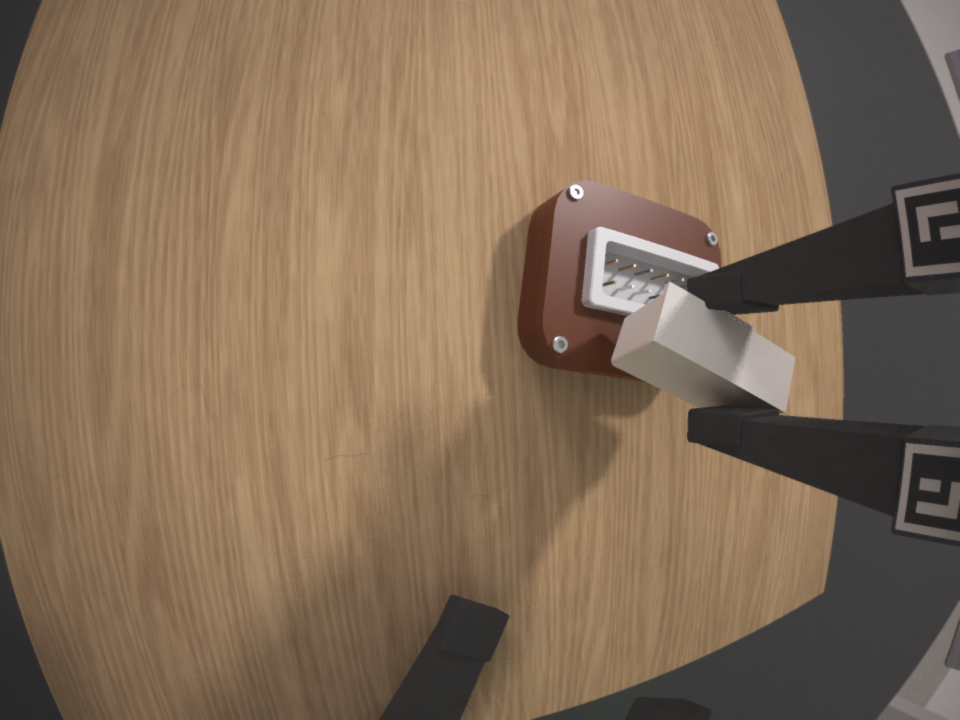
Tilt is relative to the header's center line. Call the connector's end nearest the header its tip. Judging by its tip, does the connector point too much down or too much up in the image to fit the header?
down
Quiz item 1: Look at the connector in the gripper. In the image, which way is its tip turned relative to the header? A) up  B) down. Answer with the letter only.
B
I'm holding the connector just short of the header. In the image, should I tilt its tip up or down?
Up
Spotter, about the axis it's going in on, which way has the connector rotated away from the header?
Clockwise
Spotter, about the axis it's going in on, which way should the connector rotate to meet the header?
Counterclockwise
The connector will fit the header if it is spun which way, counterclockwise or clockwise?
counterclockwise
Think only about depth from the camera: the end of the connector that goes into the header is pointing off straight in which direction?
Away from the camera
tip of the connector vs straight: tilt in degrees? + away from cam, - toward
+6°
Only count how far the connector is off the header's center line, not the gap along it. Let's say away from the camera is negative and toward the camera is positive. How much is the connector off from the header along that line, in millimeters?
+3.0 mm
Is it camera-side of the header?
Yes.
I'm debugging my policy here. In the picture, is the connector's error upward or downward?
Downward
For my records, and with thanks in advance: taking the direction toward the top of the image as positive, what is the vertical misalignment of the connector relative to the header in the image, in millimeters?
-24.6 mm
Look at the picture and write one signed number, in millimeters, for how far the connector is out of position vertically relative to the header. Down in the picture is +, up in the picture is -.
+24.6 mm
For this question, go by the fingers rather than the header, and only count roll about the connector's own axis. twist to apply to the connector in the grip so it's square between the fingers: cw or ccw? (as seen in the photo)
ccw
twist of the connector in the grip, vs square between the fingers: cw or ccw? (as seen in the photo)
cw
